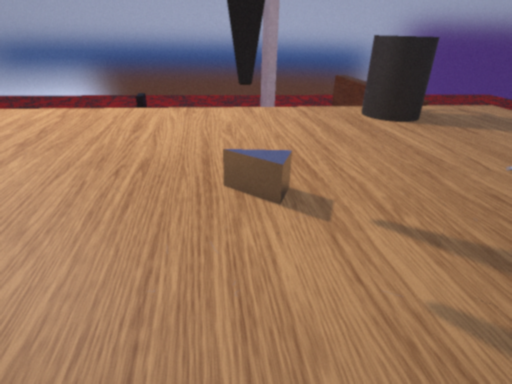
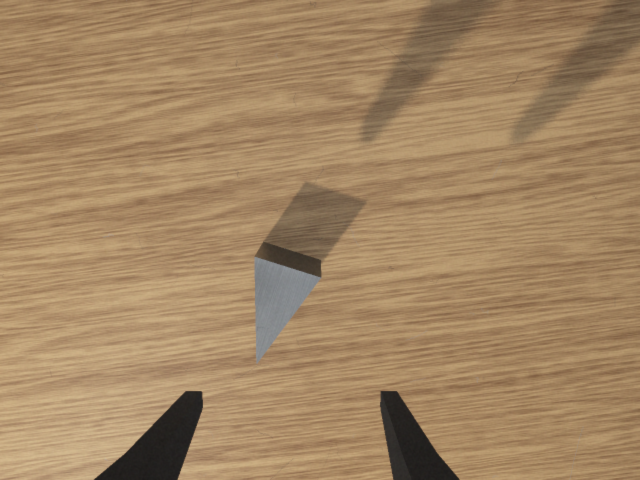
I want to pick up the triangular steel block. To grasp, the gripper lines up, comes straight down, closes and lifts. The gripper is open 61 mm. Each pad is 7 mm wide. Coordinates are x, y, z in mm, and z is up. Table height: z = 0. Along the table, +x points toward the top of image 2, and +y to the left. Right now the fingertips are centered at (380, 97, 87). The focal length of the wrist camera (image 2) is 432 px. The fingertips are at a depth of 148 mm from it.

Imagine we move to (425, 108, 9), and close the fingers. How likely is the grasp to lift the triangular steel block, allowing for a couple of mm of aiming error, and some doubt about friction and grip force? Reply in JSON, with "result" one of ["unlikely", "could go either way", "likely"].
{"result": "unlikely"}

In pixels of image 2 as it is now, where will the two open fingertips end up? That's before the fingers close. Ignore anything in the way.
(215, 227) and (338, 226)

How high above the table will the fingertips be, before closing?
9 mm

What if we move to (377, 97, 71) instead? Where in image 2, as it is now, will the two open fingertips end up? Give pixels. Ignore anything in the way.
(214, 382) and (374, 382)

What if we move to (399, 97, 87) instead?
(199, 345) and (382, 345)

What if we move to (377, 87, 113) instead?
(213, 459) and (428, 459)

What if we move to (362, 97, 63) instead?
(220, 405) and (371, 405)

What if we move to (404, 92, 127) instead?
(174, 403) and (428, 403)

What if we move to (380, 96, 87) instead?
(204, 398) and (381, 398)

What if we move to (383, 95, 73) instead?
(218, 369) and (381, 369)

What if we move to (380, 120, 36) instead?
(182, 335) and (315, 335)
